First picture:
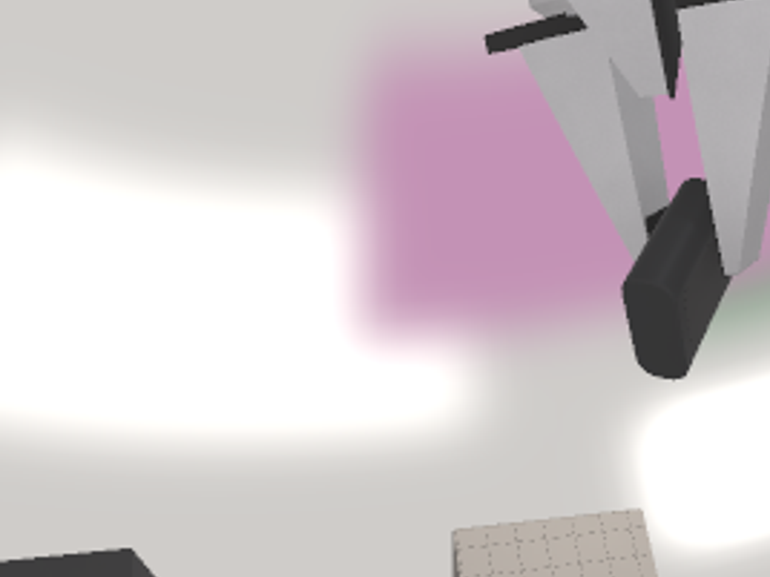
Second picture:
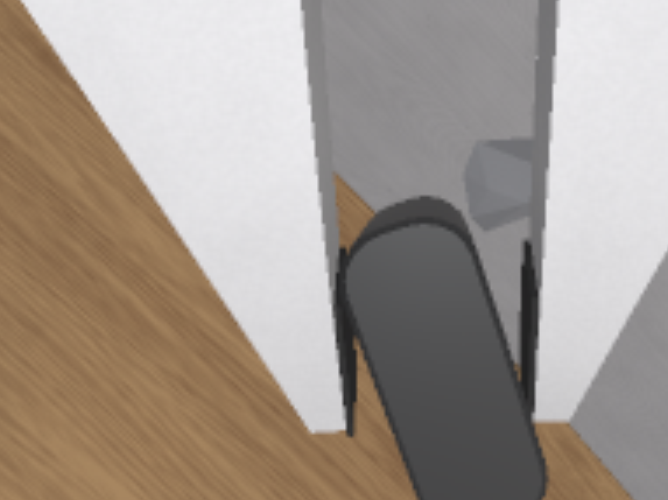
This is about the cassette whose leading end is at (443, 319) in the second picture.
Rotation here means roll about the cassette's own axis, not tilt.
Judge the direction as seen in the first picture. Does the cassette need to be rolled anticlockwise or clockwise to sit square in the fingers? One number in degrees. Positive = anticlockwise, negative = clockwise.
17
